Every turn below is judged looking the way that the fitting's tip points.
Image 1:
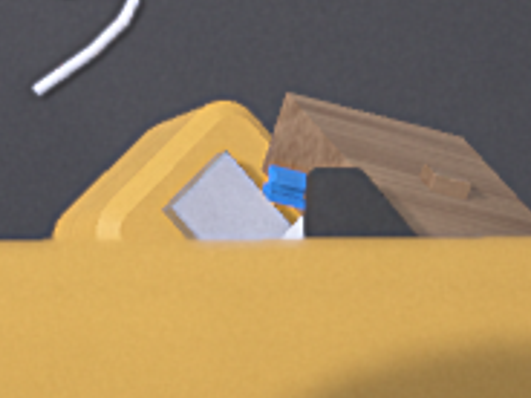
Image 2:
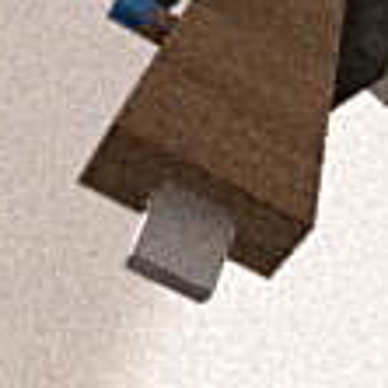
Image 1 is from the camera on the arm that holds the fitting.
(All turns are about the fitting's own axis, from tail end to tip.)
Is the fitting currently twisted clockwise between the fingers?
Yes
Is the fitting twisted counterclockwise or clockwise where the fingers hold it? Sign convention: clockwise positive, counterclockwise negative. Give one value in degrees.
+15.3
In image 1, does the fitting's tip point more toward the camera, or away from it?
Away
